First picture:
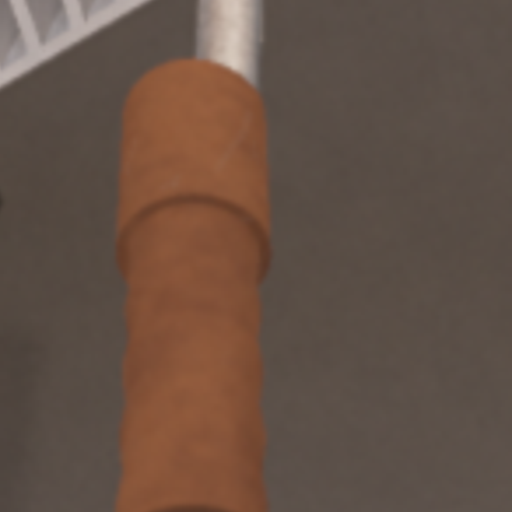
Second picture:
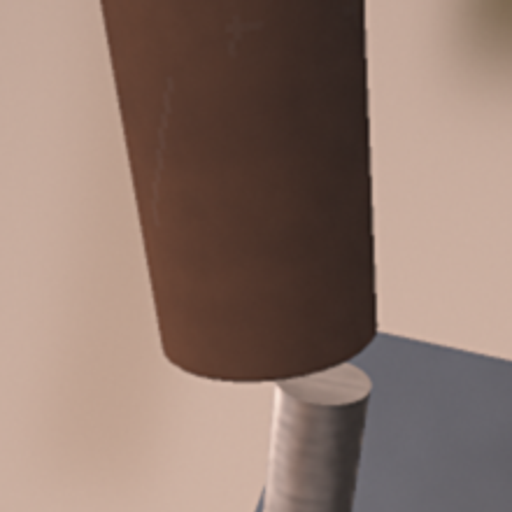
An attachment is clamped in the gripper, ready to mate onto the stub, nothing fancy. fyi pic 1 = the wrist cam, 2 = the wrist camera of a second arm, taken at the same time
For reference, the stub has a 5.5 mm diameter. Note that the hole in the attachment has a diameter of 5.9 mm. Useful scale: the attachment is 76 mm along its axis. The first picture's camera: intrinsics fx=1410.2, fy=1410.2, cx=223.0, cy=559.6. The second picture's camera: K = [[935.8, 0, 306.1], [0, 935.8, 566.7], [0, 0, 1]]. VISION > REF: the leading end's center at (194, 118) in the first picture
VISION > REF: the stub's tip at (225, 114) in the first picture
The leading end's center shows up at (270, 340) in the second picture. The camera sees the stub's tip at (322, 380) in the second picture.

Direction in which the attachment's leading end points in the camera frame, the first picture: [-0.01, -0.81, 0.59]
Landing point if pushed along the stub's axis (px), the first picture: (196, 89)

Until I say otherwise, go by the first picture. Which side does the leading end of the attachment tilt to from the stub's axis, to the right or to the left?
Left

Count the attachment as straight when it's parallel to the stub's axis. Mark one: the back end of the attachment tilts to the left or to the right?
right
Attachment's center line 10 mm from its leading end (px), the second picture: (247, 132)
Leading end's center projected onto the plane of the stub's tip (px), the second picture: (266, 392)
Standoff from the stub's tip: 3 mm

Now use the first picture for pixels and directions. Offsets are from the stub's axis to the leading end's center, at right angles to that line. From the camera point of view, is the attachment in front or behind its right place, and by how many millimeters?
In front, 3 mm

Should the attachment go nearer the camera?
No
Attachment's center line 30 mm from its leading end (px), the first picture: (192, 401)

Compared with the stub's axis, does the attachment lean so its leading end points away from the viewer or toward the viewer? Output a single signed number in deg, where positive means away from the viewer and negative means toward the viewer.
10

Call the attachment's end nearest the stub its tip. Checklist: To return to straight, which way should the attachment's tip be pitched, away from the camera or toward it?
The tip should be pitched 10° toward the camera.
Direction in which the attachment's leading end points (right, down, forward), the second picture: [0.08, 0.82, 0.57]
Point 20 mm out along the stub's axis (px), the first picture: (216, 317)
